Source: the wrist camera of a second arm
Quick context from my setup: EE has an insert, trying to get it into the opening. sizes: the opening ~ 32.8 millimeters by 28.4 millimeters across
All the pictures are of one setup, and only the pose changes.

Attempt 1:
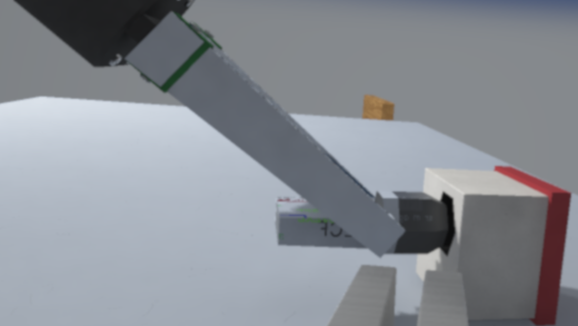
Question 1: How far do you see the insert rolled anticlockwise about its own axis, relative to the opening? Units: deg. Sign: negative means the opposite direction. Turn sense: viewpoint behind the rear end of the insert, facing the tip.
0
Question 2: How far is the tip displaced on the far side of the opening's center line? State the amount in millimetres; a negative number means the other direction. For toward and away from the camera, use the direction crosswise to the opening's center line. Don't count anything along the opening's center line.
0.0
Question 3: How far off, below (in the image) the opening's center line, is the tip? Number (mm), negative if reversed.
0.0
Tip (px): (440, 223)
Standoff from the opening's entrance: 2.2 mm

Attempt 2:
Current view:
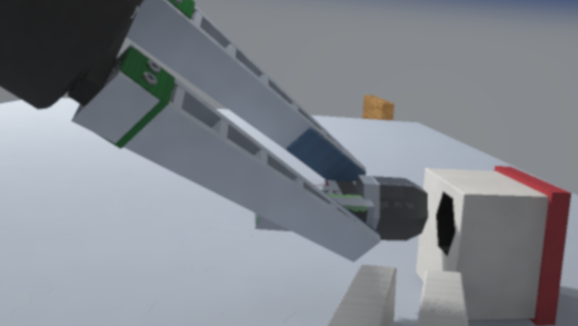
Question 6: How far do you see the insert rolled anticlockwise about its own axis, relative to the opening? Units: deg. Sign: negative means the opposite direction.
-4
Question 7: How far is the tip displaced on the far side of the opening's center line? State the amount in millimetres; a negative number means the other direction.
0.0
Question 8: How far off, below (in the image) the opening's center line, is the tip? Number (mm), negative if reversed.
-6.1
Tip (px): (421, 209)
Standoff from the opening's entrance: 12.0 mm

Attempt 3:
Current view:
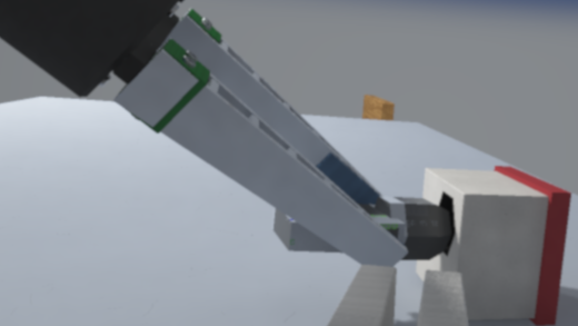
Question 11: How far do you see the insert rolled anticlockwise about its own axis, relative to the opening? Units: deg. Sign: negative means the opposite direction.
+2
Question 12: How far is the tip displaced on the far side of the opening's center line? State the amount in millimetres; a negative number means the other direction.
+0.8
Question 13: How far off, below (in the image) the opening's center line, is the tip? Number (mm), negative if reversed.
+2.8
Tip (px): (441, 228)
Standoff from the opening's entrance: 1.9 mm

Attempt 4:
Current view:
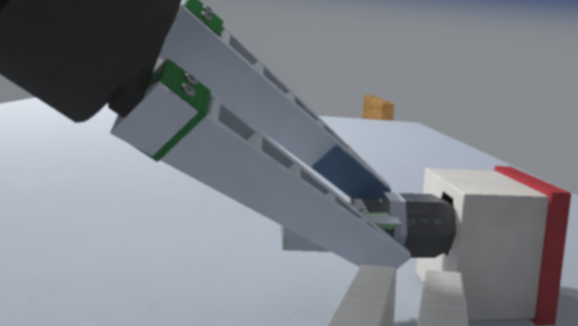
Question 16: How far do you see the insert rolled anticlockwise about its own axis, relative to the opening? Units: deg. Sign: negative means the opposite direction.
-2
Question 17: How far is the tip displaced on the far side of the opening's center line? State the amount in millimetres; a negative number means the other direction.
-7.5
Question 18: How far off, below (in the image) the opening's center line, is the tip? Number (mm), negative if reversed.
+1.1
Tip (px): (449, 225)
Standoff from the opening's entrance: 0.3 mm

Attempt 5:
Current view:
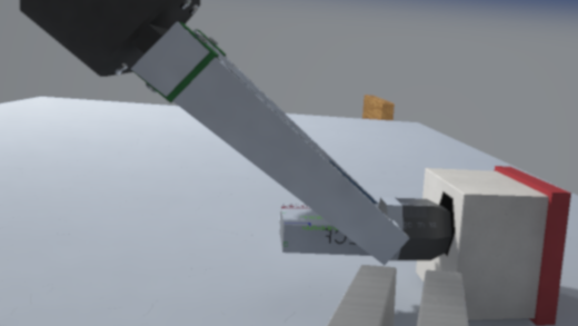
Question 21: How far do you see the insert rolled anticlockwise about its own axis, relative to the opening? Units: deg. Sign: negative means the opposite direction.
0
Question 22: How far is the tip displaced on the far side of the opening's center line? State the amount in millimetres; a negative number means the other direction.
+0.7
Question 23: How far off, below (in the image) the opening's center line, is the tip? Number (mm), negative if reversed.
+3.1
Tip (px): (444, 229)
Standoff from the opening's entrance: 0.2 mm

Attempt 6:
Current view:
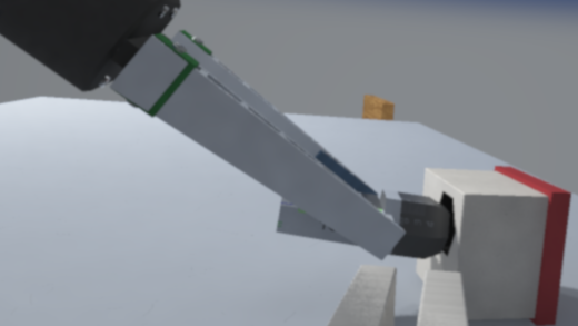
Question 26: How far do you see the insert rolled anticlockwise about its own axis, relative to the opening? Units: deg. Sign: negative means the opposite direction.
-3
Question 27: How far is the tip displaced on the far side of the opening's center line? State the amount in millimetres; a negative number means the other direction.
-1.3
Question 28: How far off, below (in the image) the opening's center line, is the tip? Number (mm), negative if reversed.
+3.2
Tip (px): (442, 229)
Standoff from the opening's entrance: 1.6 mm

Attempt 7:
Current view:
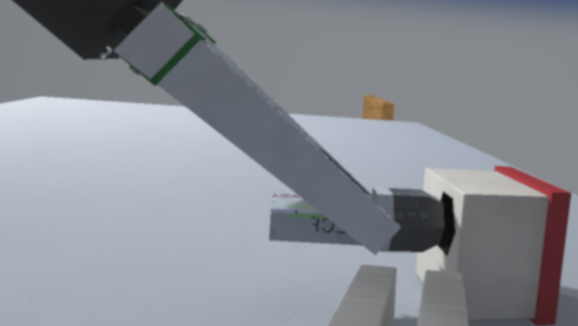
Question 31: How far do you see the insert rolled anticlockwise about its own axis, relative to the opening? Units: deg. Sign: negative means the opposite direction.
0
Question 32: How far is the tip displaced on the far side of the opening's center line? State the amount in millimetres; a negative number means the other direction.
-5.1
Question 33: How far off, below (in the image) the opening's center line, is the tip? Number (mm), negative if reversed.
-1.0
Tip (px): (438, 220)
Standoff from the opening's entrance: 5.2 mm
